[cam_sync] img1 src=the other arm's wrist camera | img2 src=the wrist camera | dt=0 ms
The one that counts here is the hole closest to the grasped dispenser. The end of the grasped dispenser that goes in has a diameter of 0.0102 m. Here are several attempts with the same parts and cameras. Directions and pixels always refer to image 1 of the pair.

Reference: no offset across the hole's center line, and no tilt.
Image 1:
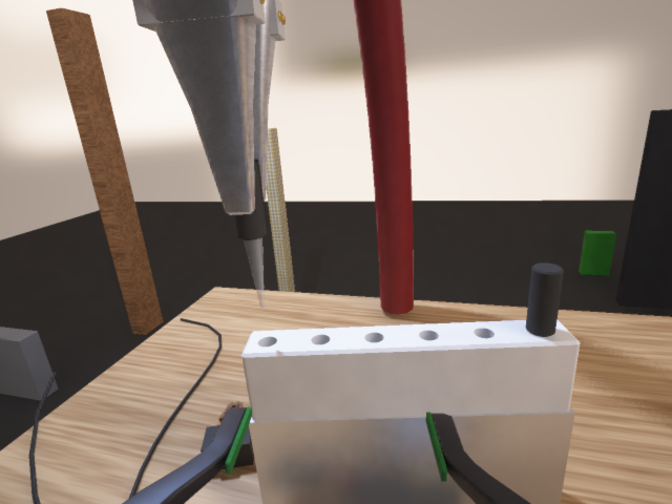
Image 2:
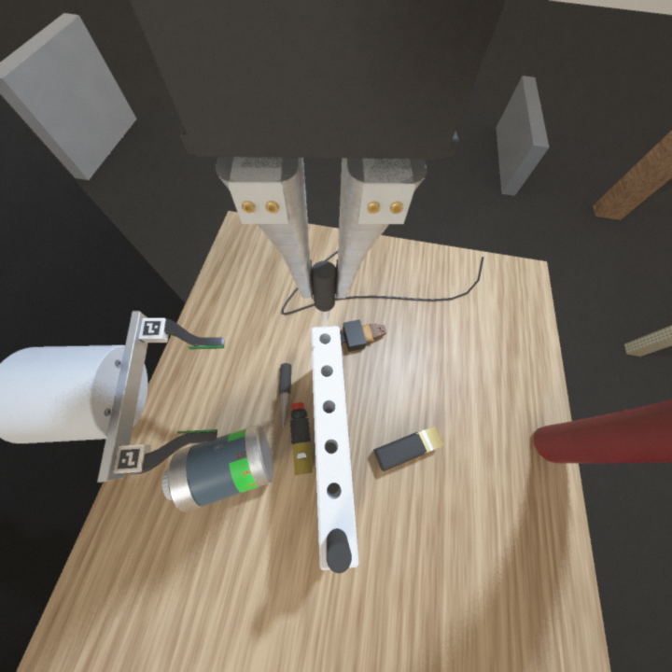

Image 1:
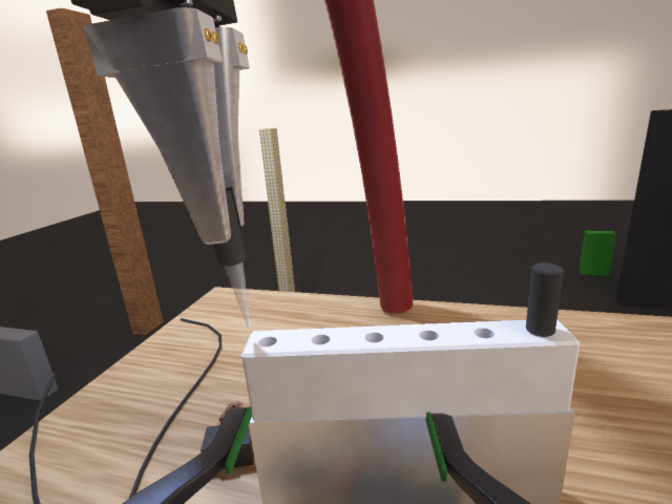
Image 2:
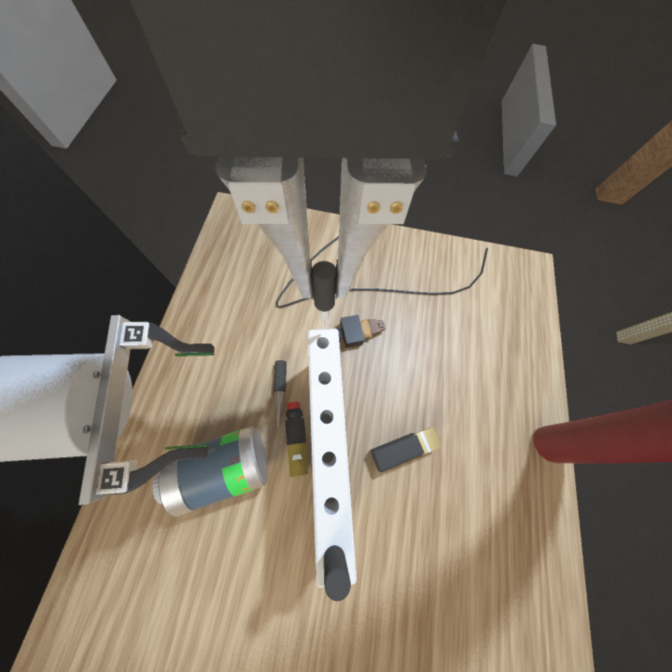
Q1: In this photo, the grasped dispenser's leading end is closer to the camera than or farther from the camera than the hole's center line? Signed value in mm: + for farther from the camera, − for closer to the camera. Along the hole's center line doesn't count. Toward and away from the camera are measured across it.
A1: 4.9

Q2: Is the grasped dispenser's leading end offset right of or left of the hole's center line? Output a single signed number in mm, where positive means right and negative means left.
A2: -9.0

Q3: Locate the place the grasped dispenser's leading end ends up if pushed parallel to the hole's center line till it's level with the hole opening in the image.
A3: (251, 340)
